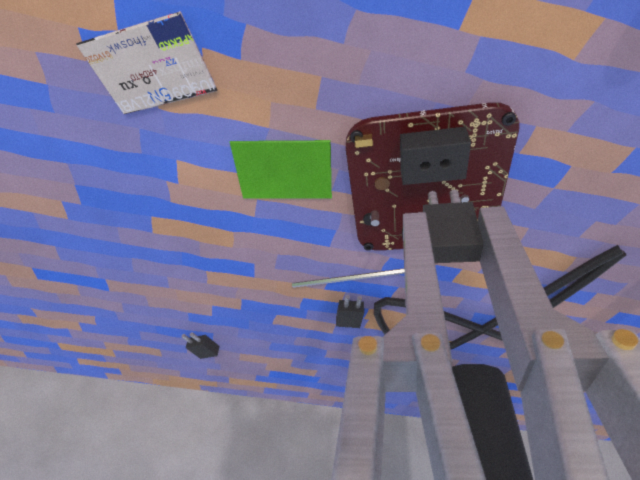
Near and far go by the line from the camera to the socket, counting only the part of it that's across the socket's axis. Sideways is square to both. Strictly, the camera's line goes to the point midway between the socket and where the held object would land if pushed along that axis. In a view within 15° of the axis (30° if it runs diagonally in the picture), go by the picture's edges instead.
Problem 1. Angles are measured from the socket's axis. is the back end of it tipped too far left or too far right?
left
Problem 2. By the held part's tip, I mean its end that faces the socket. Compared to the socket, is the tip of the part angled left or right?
Right.
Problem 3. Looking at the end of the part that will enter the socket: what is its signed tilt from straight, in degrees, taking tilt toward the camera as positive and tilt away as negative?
-2°
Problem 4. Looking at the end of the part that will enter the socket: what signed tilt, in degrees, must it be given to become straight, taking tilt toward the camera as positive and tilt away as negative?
2°
